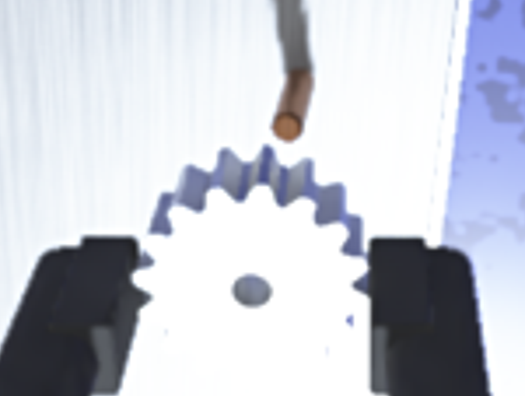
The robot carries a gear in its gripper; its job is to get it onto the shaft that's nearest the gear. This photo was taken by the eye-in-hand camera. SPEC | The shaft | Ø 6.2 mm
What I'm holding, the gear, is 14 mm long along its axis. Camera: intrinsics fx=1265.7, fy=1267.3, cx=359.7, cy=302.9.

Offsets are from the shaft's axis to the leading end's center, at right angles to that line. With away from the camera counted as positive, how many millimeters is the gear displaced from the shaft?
2 mm

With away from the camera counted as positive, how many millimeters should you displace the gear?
-2 mm

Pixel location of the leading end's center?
(258, 243)

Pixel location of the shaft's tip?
(286, 129)

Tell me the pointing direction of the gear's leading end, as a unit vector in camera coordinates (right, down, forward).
[0.00, -0.54, 0.84]

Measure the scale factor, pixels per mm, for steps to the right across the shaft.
5.6

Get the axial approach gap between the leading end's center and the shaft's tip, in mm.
38

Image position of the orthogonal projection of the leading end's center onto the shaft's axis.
(257, 234)

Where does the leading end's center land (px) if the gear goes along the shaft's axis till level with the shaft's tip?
(287, 137)

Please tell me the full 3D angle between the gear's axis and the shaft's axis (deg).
3.9
